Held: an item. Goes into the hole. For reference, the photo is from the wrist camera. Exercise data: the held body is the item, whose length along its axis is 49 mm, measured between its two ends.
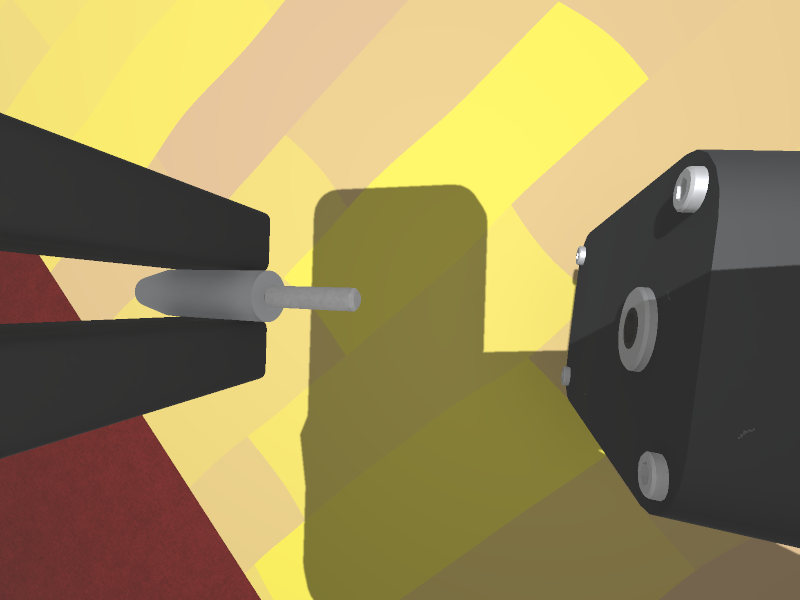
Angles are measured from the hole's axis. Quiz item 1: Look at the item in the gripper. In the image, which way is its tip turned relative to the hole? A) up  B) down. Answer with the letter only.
A

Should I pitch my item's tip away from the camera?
Yes.

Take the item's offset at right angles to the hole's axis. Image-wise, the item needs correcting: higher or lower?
Higher
